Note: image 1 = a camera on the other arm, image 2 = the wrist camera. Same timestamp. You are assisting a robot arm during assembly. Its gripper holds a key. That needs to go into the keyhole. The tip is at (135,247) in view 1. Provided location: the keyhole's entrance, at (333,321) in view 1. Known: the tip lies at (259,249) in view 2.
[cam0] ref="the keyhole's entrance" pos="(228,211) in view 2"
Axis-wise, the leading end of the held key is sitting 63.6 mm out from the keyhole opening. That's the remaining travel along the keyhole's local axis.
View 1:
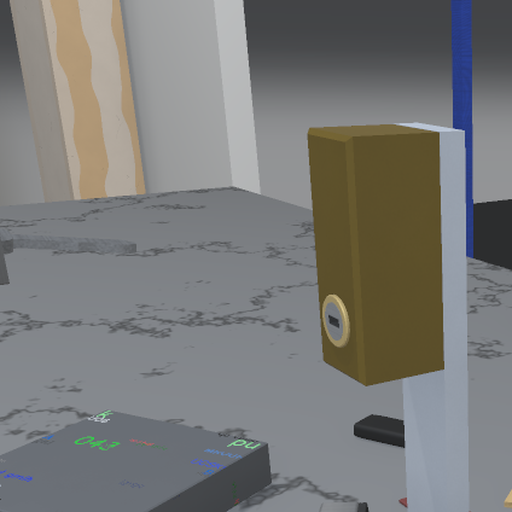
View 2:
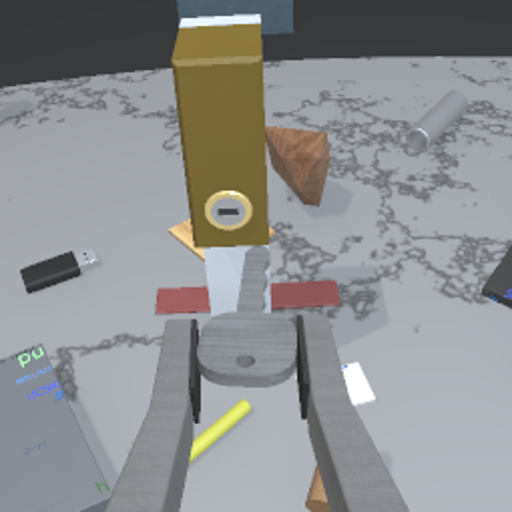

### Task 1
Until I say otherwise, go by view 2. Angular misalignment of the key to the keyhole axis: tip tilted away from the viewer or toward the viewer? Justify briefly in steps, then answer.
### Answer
Tip at (259,249)
50 mm back along its center line: (244,377)
If it were straight, that would be at (264,401)
The difference has a component of 21.3 px toward the viewer
At about 2.94 px/mm, that's 21.3 / 2.94 = 7.2 mm
Its back end leans asin(7.2 / 50) = 8° that way, so its tip points away from the viewer
Answer: Away

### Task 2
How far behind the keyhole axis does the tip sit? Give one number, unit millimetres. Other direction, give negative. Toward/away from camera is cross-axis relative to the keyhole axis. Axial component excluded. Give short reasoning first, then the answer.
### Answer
View 2: tip at (259,249), keyhole at (228,211)
View 1: tip at (135,247), keyhole at (333,321)
Let g be the gap along the axis, d the offset away from view 2's camera, and s the offset to the right in view 2
s ≈ 9.9 mm
In view 2 it looks 9.7 mm out along the axis: 0.6 g + 0.8 d - 0.03 s = 9.7
In view 1 it looks 48.8 mm out along the axis: 0.91 g + 0.15 d - 0.39 s = 48.8
Solving: g = 63.7 mm, d = -35.3 mm
Answer: -35.3

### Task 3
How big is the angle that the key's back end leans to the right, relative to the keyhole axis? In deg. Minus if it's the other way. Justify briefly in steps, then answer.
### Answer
Tip at (259,249)
50 mm back along its center line: (244,377)
If it were straight, that would be at (264,401)
The difference has a component of 20.4 px to the left
At about 4.8 px/mm, that's 20.4 / 4.8 = 4.2 mm
Its back end leans asin(4.2 / 50) = 5° that way, so its tip points to the right
Answer: -5
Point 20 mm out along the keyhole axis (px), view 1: (277,331)
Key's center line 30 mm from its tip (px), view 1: (12,241)
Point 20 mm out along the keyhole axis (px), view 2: (227,245)
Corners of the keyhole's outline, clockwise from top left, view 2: (217,209), (238,208), (238,214), (218,215)
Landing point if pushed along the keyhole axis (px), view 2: (256,130)
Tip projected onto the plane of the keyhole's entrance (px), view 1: (344,224)

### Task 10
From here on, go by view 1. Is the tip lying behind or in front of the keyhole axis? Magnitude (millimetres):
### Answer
In front, 20.3 mm

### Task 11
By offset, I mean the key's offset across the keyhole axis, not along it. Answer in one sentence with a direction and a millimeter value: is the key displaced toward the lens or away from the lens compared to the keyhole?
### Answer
It is displaced 20.3 mm toward the lens.
